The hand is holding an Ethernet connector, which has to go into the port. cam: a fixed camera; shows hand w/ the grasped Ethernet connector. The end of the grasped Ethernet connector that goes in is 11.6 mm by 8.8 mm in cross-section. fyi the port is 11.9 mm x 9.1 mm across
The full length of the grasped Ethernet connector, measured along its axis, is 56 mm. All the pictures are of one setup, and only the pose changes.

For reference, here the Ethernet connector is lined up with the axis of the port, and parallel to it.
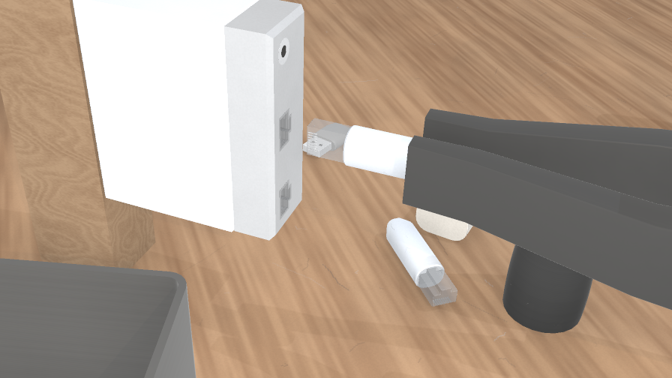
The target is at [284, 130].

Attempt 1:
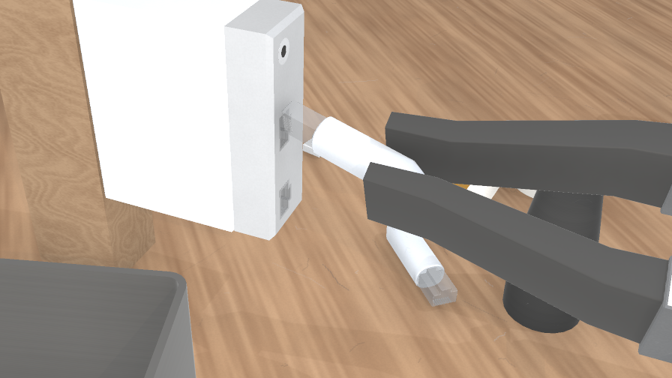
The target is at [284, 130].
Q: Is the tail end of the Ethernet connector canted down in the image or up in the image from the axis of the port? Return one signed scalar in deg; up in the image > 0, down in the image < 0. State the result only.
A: -15
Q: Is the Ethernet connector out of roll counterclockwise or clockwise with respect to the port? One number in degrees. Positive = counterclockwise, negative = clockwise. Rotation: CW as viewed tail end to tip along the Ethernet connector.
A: 21
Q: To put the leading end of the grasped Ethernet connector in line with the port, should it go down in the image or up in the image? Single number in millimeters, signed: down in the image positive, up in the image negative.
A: 5.3
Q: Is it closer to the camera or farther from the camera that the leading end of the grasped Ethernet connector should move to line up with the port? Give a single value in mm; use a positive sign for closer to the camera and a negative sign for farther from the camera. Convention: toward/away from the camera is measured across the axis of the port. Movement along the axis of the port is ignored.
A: -3.5
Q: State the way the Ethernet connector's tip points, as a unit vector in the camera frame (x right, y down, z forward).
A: [-0.81, -0.47, 0.35]

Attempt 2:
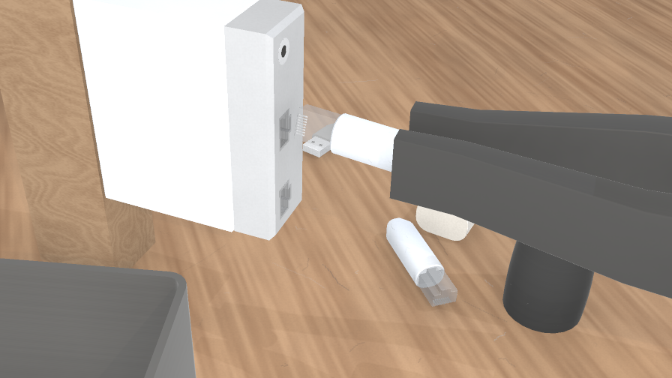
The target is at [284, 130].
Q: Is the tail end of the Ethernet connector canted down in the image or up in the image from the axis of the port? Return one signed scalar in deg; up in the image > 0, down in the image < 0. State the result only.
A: -5
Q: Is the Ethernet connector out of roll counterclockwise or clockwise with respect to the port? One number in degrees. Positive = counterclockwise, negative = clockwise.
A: -13
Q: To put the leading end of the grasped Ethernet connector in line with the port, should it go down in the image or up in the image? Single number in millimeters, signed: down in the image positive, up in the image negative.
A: 4.5
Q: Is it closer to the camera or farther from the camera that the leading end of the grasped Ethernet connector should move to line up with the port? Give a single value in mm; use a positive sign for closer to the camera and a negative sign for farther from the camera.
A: -1.7
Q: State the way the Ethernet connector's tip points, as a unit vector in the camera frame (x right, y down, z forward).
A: [-0.90, -0.31, 0.31]

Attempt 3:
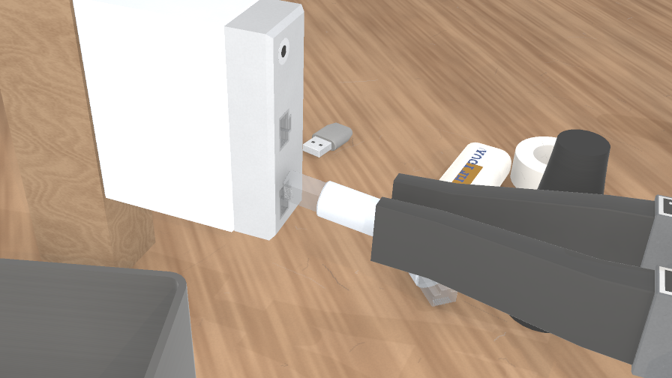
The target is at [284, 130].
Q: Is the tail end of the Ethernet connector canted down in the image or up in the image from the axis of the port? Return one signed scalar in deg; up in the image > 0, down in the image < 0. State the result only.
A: -6
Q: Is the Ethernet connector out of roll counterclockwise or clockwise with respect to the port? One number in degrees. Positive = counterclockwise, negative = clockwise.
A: 21
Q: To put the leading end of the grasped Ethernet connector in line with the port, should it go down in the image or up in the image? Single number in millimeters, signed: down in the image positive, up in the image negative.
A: -19.6
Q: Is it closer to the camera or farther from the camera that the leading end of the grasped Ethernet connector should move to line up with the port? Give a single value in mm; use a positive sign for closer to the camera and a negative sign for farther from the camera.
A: 13.5
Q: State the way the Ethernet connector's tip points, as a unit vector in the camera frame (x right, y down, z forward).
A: [-0.92, -0.34, 0.20]
